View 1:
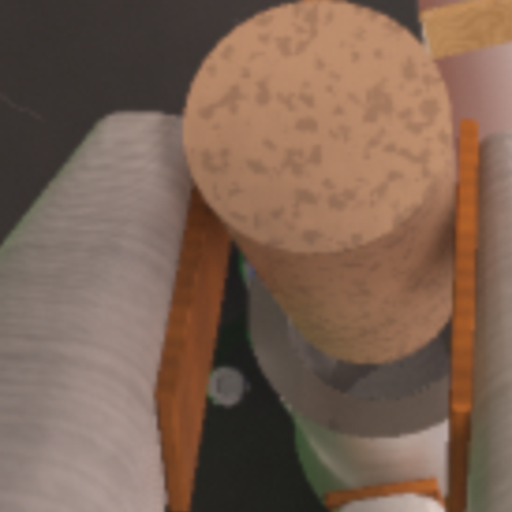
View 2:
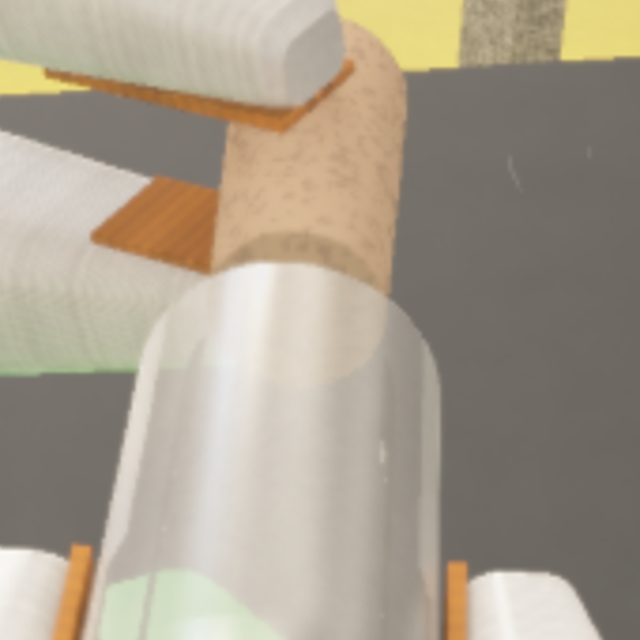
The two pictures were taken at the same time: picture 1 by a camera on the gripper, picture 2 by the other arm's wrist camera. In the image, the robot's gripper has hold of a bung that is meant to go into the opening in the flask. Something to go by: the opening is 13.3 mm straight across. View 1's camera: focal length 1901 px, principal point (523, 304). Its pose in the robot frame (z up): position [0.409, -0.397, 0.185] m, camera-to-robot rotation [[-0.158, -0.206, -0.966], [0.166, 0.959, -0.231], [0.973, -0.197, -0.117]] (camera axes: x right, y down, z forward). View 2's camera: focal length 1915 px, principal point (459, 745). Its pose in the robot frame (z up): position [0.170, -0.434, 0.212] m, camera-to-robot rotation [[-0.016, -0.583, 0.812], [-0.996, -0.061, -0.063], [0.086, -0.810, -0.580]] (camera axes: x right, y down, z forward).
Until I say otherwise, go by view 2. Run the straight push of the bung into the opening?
Yes. It's lined up and straight, so slide it straight in.
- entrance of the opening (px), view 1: (380, 308)
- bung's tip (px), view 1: (370, 276)
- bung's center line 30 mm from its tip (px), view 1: (319, 129)
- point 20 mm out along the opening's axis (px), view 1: (356, 232)
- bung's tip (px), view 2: (296, 311)
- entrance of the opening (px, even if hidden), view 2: (290, 395)
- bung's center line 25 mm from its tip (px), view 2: (316, 133)
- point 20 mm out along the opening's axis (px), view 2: (307, 231)
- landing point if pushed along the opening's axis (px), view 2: (287, 395)
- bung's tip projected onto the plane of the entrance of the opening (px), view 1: (381, 310)
